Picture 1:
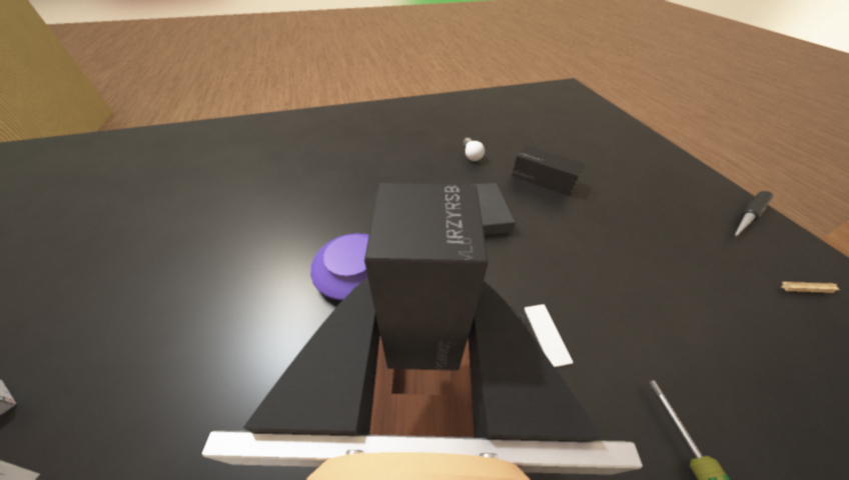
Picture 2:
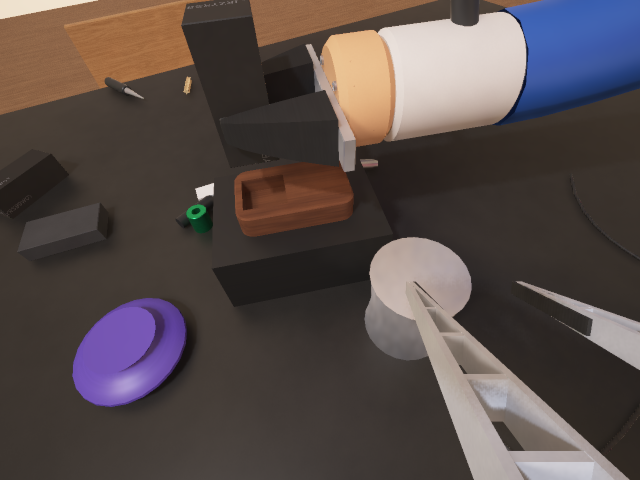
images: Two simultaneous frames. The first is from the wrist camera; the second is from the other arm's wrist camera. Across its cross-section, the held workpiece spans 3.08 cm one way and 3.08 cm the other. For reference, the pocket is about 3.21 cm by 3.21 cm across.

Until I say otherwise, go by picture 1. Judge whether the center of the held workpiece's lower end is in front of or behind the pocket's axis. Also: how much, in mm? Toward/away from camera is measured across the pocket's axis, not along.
In front, 0.6 mm
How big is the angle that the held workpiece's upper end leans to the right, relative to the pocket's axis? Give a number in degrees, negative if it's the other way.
0
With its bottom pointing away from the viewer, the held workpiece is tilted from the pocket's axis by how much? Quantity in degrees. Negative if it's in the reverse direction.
0
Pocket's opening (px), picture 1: [422, 363]
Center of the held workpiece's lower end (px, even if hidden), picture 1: [423, 336]
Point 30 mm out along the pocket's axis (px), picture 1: [423, 340]
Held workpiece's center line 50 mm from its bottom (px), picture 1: [425, 273]
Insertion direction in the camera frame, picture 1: [-0.01, 0.67, 0.74]
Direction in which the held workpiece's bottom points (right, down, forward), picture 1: [-0.01, 0.67, 0.74]
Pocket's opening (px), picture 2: [263, 191]
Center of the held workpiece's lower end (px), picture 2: [253, 149]
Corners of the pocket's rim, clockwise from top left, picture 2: [241, 181], [282, 174], [287, 202], [242, 210]
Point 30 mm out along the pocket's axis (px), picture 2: [254, 157]
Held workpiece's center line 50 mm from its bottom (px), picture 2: [232, 69]
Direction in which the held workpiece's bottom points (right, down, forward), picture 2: [0.06, 0.63, 0.78]
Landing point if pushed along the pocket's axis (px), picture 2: [264, 191]
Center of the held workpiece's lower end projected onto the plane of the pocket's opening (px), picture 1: [423, 364]
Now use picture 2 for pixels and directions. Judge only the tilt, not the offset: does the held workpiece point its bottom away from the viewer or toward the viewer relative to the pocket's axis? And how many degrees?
0°
